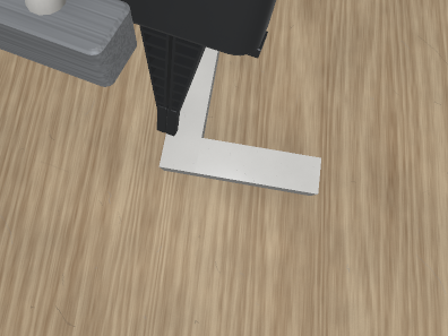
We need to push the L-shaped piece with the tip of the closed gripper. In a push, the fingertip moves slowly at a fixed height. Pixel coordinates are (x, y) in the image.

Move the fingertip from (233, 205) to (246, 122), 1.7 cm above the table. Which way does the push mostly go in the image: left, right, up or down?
up

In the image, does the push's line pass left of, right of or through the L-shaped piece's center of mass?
Right of it

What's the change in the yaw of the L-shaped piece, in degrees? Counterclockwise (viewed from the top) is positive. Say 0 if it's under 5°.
22
